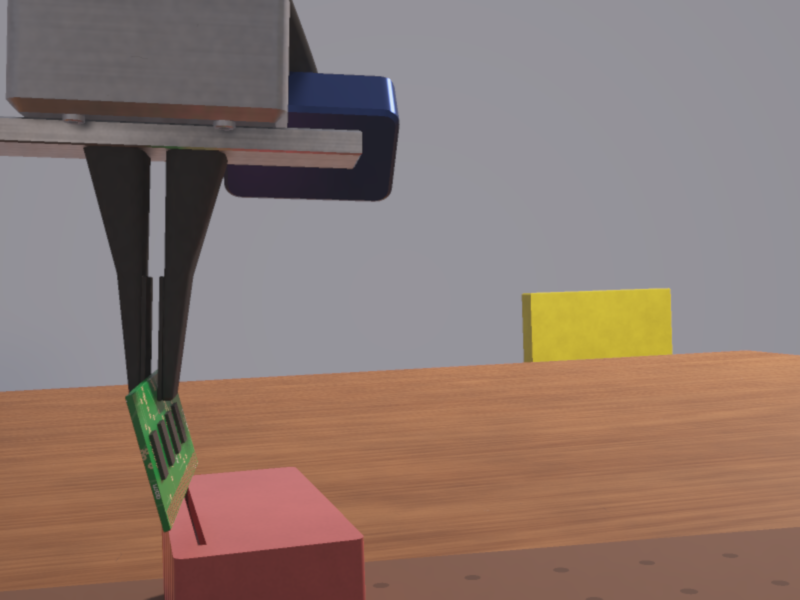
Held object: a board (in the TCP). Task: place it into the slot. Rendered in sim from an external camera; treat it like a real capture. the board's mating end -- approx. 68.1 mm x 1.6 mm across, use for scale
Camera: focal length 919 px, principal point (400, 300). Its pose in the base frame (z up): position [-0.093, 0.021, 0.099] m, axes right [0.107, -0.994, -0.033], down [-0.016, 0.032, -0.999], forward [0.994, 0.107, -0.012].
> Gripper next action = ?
Swing the board's rear end 13° right, pivoting on its bottom. Roll it 9° counterclockwise, as seen from its rear end. Shift the board 2 mm right and 9 mm away from the camera. Then slide it straight in.

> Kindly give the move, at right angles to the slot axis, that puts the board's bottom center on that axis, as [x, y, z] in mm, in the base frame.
[9.1, 1.1, 0.0]

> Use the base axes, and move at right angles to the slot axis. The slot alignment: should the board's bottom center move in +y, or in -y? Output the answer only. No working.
+y

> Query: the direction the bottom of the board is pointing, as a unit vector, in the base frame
[0.08, -0.21, -0.97]
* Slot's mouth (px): (192, 511)
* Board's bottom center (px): (183, 492)
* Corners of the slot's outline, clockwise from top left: (181, 486), (188, 485), (206, 543), (197, 544)
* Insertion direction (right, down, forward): [0.03, 1.00, 0.01]
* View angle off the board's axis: 78°
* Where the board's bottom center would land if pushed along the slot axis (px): (184, 520)
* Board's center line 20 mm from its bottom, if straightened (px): (180, 413)
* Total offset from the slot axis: 9 mm
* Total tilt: 13°
